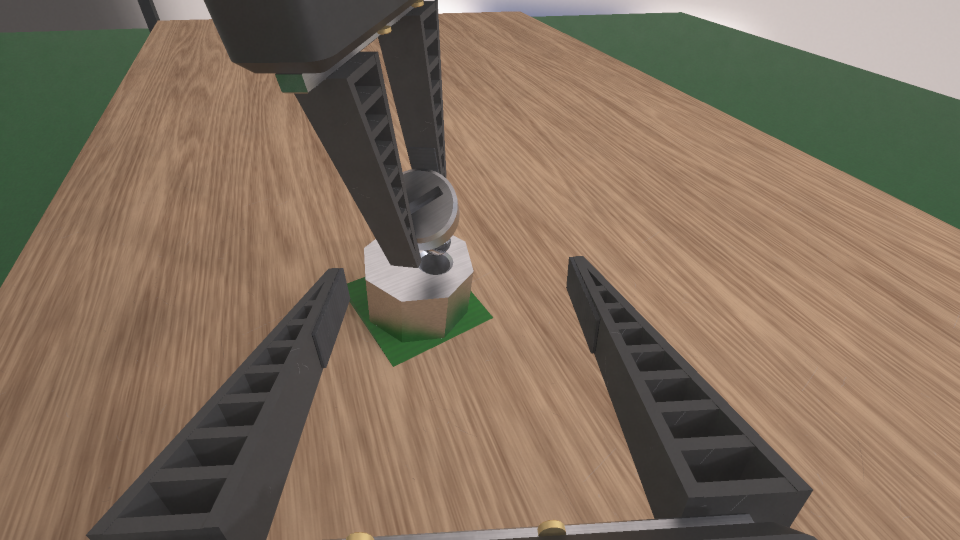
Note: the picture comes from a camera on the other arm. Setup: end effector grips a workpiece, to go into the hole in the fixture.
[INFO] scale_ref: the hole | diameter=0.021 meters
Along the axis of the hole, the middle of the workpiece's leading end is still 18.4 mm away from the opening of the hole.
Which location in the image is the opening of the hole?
(434, 261)
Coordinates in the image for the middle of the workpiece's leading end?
(436, 241)
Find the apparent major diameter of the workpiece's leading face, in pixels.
28
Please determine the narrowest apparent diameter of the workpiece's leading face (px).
27
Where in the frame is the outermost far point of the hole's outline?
(435, 250)
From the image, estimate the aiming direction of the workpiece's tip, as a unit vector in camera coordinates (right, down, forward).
[0.02, 0.17, 0.98]
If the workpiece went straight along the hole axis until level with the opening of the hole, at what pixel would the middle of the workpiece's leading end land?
(435, 261)
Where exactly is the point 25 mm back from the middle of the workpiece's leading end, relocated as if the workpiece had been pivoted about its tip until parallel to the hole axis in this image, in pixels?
(438, 211)
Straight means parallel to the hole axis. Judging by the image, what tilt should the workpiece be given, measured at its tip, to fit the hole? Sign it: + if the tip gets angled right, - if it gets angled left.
-7.4°
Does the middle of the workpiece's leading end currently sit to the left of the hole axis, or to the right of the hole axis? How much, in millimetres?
0.1 mm right
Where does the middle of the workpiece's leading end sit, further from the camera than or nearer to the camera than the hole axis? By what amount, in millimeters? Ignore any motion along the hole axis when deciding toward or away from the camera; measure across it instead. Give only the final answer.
0.2 mm further
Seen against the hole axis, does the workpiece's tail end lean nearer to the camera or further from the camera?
Nearer
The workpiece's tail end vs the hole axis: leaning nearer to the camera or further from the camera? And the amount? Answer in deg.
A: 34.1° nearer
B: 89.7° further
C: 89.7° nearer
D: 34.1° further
A
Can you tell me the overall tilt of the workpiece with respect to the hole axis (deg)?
34.8
